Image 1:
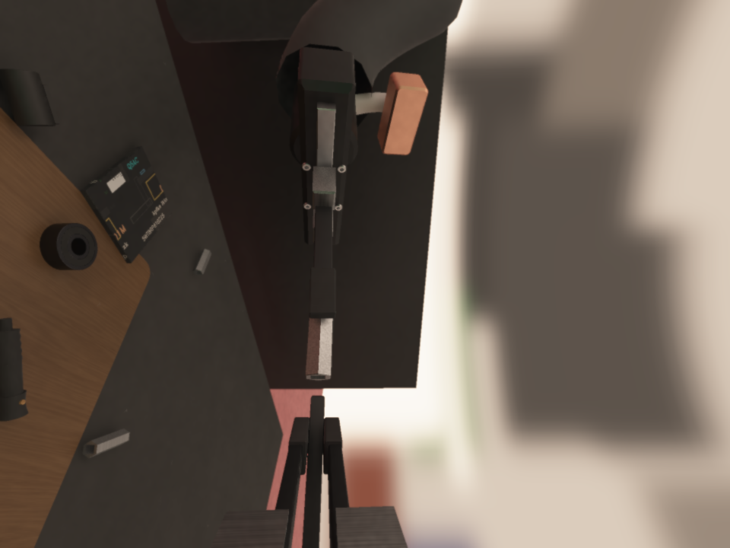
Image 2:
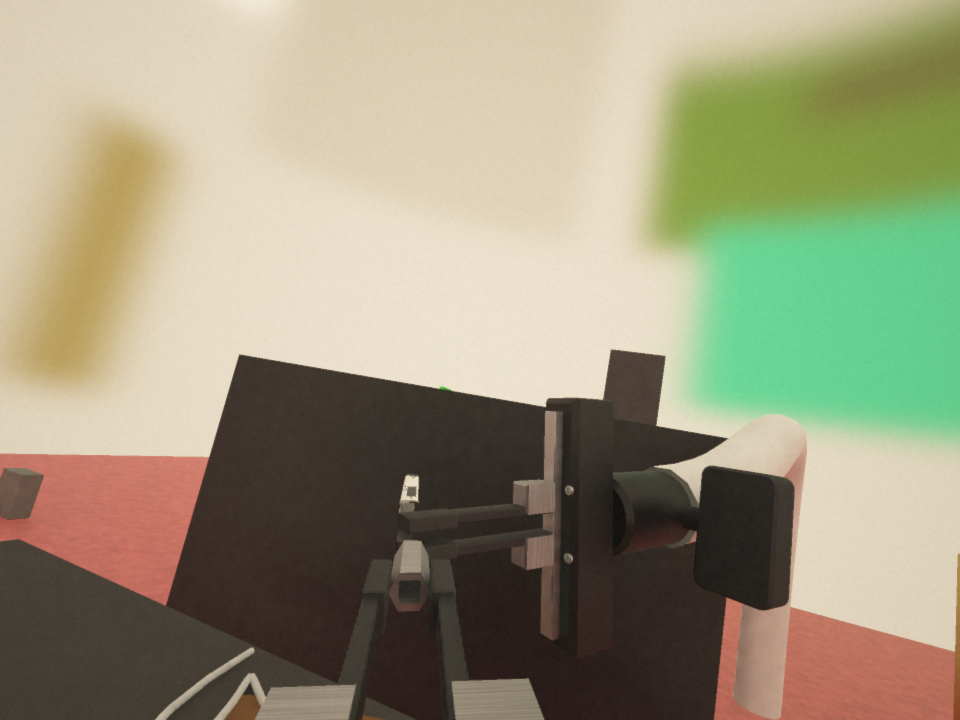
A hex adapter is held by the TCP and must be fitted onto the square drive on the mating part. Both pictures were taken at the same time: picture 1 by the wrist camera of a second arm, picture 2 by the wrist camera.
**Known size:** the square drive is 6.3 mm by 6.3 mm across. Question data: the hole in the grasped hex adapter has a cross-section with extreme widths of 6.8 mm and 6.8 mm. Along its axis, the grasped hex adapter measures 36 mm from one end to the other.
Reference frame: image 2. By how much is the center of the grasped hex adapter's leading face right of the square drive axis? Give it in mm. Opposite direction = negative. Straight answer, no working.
3
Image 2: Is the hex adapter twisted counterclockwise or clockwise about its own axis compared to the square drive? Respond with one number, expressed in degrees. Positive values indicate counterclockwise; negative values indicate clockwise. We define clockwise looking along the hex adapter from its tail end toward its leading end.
0
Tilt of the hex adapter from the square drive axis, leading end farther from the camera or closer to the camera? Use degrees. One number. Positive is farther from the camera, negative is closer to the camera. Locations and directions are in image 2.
0
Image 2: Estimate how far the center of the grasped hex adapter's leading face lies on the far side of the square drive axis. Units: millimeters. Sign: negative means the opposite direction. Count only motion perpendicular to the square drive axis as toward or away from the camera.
0
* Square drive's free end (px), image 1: (318, 396)
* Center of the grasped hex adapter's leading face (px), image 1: (318, 377)
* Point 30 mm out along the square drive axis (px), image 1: (321, 333)
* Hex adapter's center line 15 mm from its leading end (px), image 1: (319, 345)
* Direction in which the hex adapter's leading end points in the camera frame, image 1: [0.02, 0.87, -0.49]
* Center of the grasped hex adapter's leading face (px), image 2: (411, 555)
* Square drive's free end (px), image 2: (404, 548)
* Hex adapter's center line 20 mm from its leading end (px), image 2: (410, 573)
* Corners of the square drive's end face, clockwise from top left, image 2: (397, 541), (411, 541), (410, 555), (396, 555)
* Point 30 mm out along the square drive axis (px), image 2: (400, 574)
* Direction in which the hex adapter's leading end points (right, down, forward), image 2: [-0.13, 0.12, 0.98]
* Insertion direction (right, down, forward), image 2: [-0.13, 0.12, 0.98]
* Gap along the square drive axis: 8 mm
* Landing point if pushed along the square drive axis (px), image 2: (411, 549)
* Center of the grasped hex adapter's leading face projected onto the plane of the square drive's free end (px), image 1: (317, 395)
